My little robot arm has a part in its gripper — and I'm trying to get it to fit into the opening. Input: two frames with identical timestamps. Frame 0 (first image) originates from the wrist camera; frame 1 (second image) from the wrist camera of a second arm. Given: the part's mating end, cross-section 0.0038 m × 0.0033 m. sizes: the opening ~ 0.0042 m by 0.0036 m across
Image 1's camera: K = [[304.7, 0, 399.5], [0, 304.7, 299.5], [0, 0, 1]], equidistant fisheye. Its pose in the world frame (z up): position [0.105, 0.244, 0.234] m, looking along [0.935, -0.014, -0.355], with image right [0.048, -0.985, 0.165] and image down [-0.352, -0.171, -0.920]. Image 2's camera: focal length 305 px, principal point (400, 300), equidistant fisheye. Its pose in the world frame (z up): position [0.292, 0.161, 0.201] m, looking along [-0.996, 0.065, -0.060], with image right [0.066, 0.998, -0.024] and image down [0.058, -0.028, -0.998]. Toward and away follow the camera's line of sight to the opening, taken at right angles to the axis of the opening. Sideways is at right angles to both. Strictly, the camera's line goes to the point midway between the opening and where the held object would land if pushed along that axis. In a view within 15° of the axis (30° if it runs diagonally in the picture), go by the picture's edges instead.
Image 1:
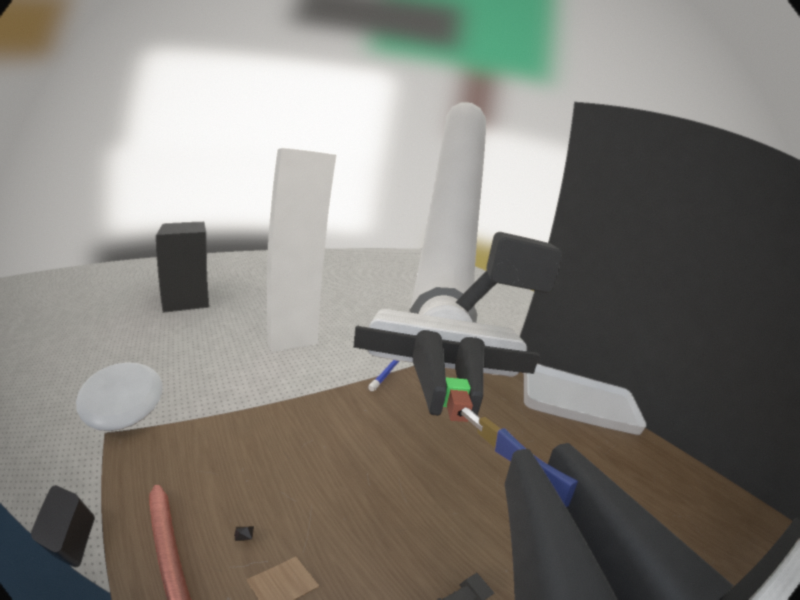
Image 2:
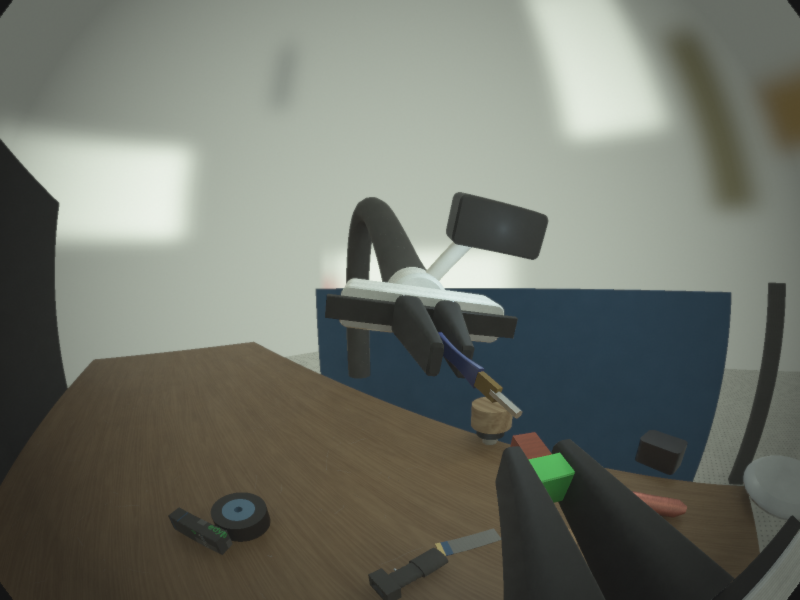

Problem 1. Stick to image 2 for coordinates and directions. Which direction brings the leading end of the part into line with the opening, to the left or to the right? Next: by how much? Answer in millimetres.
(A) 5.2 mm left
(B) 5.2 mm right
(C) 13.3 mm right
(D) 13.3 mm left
A

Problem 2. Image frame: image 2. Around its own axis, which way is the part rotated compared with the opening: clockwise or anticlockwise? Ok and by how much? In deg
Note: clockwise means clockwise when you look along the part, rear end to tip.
Hard to tell from this view: somewhere between 9 degrees clockwise and 20 degrees anticlockwise. A closer look or another angle would help.

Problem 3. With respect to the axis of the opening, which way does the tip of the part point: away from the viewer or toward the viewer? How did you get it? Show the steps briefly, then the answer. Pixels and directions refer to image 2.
Tip at (518, 414)
50 mm back along its center line: (448, 351)
If it were straight, that would be at (476, 360)
The difference has a component of 27.4 px toward the viewer
At about 1.82 px/mm, that's 27.4 / 1.82 = 15.1 mm
Its rear end leans asin(15.1 / 50) = 18° that way, so its tip points away from the viewer
Answer: Away

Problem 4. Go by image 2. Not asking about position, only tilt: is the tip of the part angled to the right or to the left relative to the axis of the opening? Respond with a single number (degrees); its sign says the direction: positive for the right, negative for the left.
9

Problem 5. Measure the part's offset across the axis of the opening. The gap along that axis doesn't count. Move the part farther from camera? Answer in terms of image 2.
Yes

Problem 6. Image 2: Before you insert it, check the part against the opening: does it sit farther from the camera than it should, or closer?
Closer
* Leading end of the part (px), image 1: (464, 411)
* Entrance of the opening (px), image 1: (461, 413)
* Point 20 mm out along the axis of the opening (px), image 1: (469, 440)
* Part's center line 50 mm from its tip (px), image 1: (546, 476)
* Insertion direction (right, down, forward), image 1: [0.02, -0.21, 0.98]
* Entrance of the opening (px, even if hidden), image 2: (521, 444)
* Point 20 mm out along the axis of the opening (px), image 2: (501, 414)
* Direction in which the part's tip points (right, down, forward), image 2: [0.38, 0.33, -0.86]
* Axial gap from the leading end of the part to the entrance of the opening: 8.8 mm
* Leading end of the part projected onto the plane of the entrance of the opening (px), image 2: (529, 428)
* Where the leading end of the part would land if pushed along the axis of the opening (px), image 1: (461, 400)

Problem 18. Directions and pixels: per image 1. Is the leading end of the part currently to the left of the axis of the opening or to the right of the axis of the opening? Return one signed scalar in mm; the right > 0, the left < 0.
1.7

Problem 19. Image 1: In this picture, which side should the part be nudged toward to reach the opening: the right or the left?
It should be nudged toward the left.
